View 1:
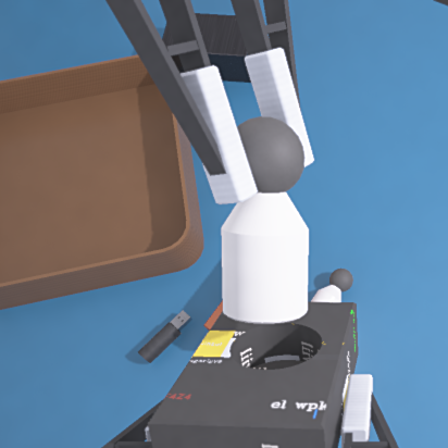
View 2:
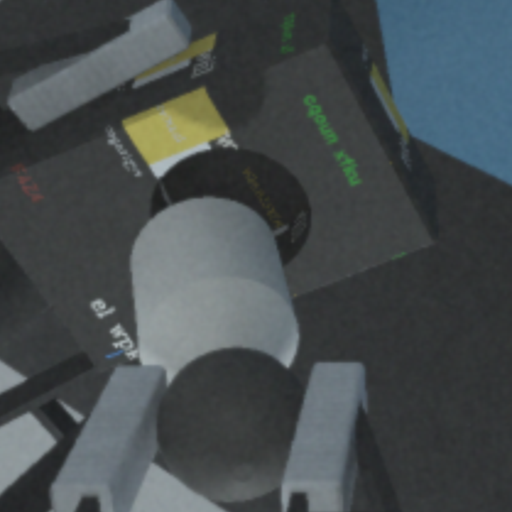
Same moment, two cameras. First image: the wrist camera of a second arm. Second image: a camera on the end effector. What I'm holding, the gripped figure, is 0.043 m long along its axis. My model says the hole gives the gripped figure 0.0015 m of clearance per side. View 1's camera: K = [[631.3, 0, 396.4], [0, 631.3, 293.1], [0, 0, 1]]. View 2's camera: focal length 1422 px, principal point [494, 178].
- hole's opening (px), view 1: [276, 344]
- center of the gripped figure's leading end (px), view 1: [265, 311]
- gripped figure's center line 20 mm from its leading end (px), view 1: [265, 225]
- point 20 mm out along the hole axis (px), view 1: [268, 268]
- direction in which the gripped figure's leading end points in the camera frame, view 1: [-0.05, 0.97, 0.25]
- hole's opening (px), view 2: [231, 216]
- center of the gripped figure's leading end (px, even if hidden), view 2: [204, 258]
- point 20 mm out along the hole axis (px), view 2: [217, 303]
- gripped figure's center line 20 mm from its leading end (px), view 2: [220, 346]
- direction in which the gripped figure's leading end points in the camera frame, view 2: [-0.27, -0.48, 0.84]
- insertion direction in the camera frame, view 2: [-0.07, -0.53, 0.85]
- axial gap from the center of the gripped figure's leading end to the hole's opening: 10.2 mm
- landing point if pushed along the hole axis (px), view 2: [212, 215]
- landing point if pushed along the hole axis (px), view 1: [269, 349]
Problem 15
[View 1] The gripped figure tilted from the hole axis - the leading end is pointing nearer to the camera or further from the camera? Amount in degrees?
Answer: 10 degrees nearer
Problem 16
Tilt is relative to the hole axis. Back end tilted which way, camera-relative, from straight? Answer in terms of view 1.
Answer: Away from the camera.
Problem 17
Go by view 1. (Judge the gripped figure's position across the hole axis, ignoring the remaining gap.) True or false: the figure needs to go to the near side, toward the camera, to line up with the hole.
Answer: False
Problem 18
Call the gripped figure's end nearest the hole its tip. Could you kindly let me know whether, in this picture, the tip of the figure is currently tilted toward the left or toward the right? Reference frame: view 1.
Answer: The tip is tilted toward the left.
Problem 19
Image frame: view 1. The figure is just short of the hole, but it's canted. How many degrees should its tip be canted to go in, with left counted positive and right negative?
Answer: -6°
